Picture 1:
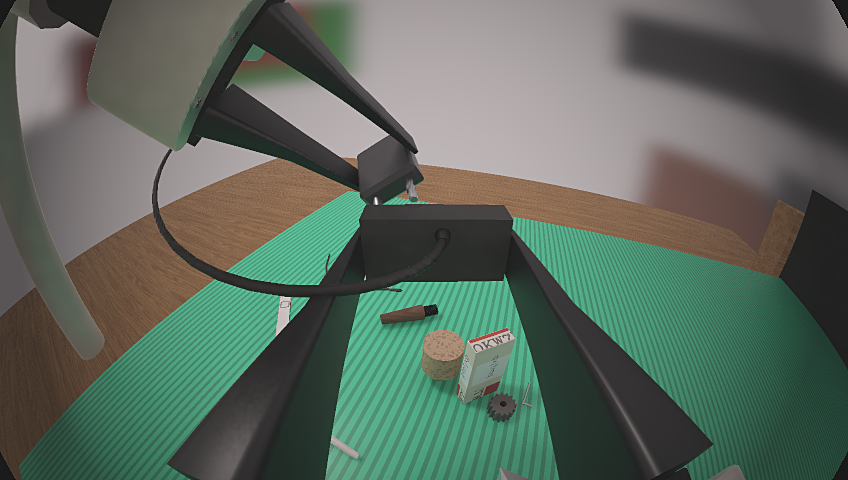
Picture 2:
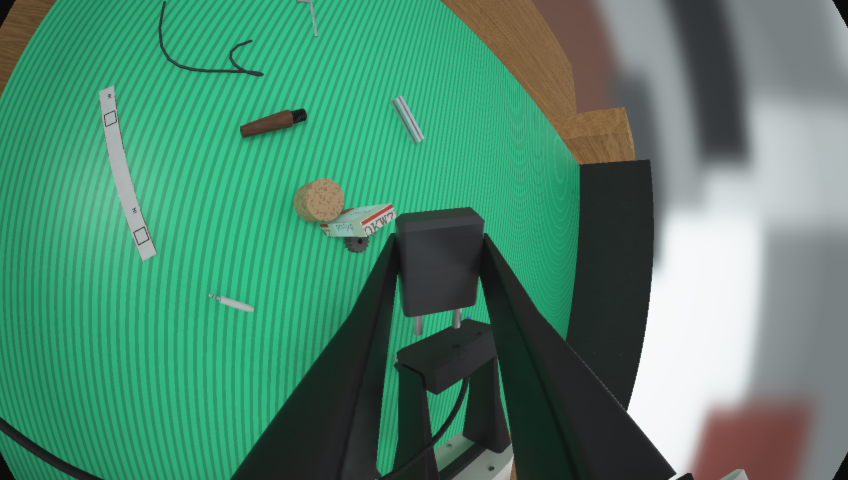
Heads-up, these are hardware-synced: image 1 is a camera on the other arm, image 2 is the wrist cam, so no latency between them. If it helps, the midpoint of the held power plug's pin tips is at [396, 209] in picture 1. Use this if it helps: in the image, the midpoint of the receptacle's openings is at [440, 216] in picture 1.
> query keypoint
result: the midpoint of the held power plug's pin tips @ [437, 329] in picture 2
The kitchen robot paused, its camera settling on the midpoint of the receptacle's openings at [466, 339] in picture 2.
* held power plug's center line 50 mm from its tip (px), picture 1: [384, 155]
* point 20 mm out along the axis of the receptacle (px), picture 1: [438, 199]
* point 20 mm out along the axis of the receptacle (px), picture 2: [465, 305]
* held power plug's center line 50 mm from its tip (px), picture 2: [439, 238]
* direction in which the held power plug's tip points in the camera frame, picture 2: [0.01, 0.88, 0.47]
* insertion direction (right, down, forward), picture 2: [0.07, 0.99, 0.11]
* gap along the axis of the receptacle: 12.6 mm
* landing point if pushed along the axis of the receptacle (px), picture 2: [438, 352]
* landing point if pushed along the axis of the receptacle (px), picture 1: [394, 221]
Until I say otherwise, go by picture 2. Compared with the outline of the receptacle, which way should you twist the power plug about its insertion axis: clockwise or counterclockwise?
Twist it counterclockwise.
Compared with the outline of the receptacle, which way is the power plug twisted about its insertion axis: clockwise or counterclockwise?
It's twisted clockwise.
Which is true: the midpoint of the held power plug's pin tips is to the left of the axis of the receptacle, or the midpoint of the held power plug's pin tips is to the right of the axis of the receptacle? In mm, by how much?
left, 14.8 mm
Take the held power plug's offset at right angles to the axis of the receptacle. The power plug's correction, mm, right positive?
14.8 mm
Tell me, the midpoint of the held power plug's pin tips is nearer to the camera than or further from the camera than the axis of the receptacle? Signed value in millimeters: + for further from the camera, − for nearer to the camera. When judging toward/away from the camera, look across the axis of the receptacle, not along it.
-13.3
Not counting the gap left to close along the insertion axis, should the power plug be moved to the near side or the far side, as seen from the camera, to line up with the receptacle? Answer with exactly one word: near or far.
far
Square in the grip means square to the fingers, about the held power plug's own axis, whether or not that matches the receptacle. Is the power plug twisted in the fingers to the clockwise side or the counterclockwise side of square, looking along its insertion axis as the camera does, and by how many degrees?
the counterclockwise side, 15 degrees
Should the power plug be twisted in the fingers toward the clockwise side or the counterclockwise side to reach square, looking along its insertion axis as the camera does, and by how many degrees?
the clockwise side, 15 degrees
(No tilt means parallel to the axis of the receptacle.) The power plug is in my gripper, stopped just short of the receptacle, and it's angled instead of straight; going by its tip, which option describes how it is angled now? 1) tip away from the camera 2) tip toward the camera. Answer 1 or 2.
1
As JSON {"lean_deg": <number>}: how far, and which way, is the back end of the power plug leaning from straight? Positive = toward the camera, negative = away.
{"lean_deg": 21}
